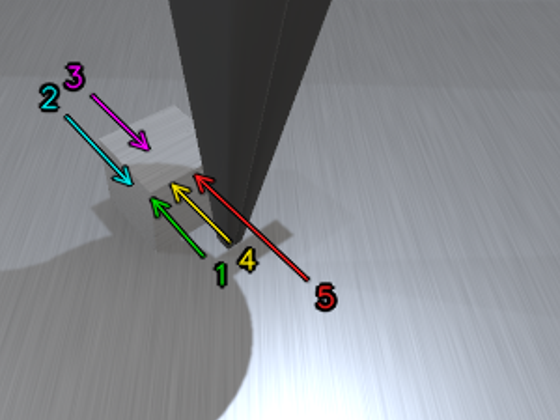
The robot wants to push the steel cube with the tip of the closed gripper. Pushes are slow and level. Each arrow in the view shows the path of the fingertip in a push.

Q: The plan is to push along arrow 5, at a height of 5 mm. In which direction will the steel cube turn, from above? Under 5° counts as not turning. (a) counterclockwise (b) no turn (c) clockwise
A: a
